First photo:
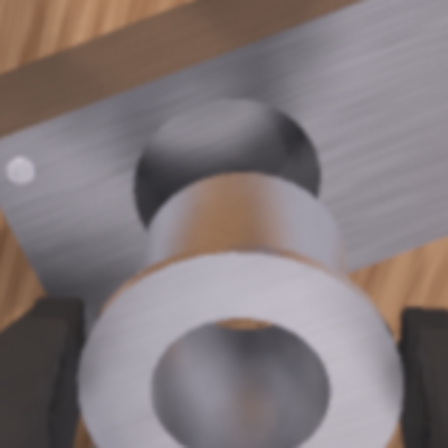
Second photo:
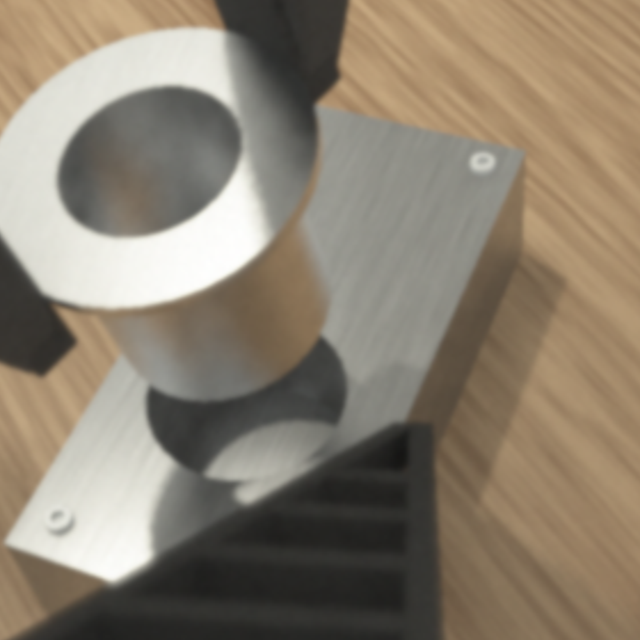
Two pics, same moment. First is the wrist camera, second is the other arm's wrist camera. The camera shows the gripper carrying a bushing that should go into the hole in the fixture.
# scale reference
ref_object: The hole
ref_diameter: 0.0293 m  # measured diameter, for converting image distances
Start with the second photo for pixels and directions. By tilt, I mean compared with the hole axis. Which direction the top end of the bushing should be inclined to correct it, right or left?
It should be inclined to the right.
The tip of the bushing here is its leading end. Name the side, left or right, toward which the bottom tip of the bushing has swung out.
right
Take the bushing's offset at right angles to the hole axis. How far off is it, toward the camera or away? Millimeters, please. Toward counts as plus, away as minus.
+1.0 mm
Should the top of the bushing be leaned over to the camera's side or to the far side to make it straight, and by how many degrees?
To the far side, 4 degrees.
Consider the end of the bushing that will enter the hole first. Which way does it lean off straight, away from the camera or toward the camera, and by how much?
Away from the camera, 4°
